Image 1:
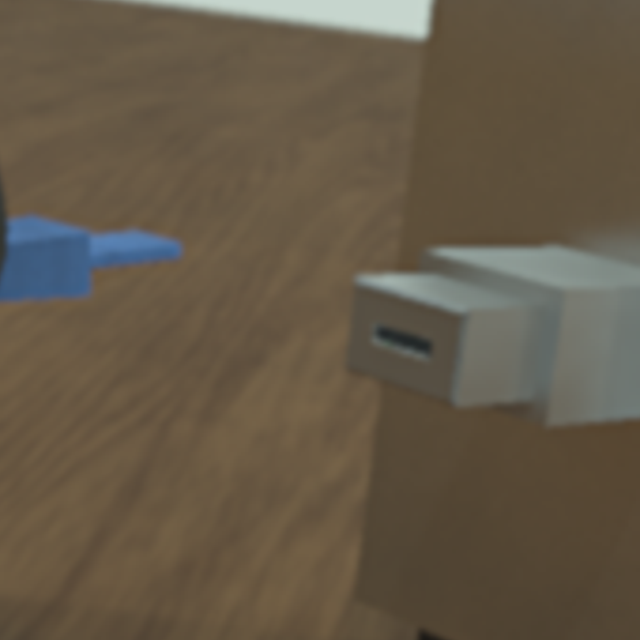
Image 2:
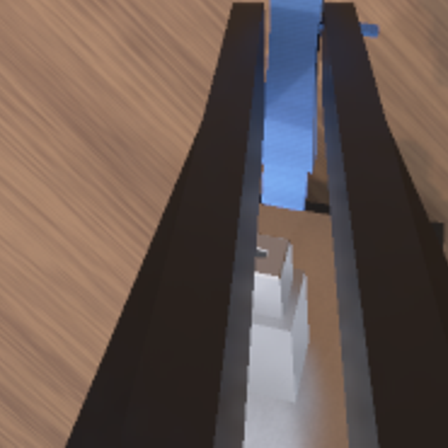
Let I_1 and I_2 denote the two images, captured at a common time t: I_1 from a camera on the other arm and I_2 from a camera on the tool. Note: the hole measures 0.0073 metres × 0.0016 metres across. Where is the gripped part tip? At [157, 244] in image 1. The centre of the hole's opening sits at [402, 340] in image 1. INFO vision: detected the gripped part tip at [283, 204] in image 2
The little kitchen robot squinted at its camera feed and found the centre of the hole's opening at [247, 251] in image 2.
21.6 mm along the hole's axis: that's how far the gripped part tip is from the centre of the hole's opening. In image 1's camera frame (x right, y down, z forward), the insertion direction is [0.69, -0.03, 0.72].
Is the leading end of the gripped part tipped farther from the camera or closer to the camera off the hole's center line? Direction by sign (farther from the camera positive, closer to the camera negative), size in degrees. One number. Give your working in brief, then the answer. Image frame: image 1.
If it were straight, the gripped part would be seen about 51° from end-on
It's seen about 56° from end-on
Its tail end leans 56 - 51 = 5° farther from the camera, so its leading end points closer to the camera
So: -5
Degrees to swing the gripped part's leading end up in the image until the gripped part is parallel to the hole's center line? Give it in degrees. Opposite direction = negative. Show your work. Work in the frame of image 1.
Leading end at [157, 244]
10 mm back along its center line: [57, 256]
If it were straight, that would be at [63, 245]
The difference has a component of 9.8 px down in the image
At about 12.07 px/mm, that's 9.8 / 12.07 = 0.8 mm
Its tail end leans asin(0.8 / 10) = 5° that way, so its leading end points up in the image
So: -5
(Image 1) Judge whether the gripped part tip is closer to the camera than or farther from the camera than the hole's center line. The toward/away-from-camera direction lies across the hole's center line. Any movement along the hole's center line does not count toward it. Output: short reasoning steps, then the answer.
Image 1: leading end at [157, 244], hole at [402, 340]
Image 2: leading end at [283, 204], hole at [247, 251]
Let g be the gap along the axis, d the offset away from image 1's camera, and s the offset downward in image 1
s ≈ -9.2 mm
In image 1 it looks 20.4 mm out along the axis: 0.7 g + 0.71 d + 0.02 s = 20.4
In image 2 it looks 6.5 mm across the axis (right is positive): 0.99 d + 0.12 s = 6.5
Solving: g = 21.6 mm, d = 7.7 mm
So: Farther
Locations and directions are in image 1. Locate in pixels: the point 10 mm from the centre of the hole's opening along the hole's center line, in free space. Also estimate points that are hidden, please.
[321, 345]
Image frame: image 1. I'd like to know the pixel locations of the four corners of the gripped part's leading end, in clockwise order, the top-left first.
[134, 230], [181, 243], [181, 258], [134, 245]
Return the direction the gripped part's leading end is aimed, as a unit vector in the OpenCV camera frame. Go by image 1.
[0.76, -0.11, 0.64]
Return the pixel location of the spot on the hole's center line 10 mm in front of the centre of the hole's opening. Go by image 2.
[243, 211]
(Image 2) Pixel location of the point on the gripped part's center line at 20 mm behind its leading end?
[290, 101]
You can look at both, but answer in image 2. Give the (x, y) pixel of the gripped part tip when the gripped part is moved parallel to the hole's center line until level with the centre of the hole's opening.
[289, 295]
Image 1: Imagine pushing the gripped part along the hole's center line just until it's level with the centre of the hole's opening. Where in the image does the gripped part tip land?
[339, 241]
